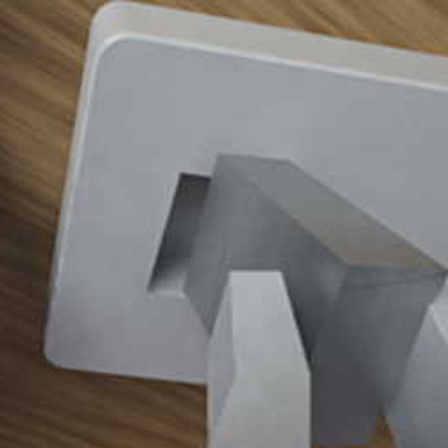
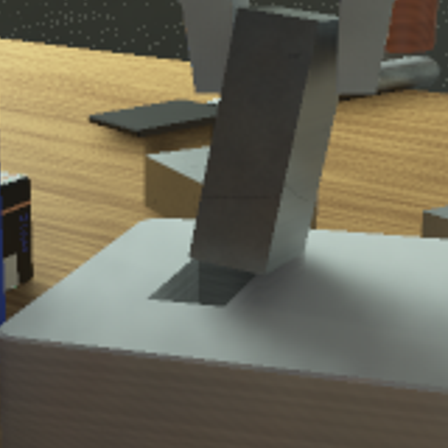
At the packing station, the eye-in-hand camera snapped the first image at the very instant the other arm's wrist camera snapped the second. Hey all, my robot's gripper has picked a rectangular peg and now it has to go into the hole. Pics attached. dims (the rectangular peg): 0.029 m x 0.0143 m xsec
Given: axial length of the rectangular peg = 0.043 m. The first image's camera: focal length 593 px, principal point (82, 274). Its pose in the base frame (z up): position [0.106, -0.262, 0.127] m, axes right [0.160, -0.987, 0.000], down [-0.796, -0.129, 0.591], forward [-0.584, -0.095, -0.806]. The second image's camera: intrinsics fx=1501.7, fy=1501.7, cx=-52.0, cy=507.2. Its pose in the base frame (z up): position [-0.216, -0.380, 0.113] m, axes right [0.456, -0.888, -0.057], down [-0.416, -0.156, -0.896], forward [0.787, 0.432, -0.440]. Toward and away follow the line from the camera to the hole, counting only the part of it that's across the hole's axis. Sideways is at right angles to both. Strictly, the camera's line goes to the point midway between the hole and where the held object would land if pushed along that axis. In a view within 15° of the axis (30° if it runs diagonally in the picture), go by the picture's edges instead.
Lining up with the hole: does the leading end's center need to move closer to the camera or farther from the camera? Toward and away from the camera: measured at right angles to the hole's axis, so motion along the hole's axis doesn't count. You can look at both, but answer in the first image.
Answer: farther
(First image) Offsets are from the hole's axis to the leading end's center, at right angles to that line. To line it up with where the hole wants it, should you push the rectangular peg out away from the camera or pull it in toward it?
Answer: Push out
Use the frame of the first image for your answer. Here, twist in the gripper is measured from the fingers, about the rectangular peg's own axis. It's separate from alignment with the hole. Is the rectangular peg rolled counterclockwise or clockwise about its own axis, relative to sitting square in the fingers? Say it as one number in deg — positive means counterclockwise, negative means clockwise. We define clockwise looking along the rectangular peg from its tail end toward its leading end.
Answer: -8
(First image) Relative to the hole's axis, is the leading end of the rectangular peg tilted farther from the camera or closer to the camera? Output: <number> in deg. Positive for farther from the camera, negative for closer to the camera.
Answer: 3
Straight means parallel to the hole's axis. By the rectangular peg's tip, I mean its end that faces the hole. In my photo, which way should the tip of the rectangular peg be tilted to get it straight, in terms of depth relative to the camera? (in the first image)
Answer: Toward the camera
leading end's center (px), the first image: (233, 228)
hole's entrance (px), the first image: (196, 241)
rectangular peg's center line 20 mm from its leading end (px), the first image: (278, 278)
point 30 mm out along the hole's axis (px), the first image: (224, 341)
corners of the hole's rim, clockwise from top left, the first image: (180, 172), (254, 183), (210, 300), (145, 292)
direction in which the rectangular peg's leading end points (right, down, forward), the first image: [-0.16, -0.48, 0.86]
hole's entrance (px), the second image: (210, 278)
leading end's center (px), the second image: (248, 255)
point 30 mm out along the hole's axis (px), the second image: (214, 116)
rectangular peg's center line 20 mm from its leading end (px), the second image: (270, 147)
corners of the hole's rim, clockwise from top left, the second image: (146, 299), (198, 253), (271, 259), (224, 306)
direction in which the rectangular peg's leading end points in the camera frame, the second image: [-0.13, 0.92, 0.38]
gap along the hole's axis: 0.0032 m
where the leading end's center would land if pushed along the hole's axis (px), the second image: (247, 271)
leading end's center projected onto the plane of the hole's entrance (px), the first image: (230, 219)
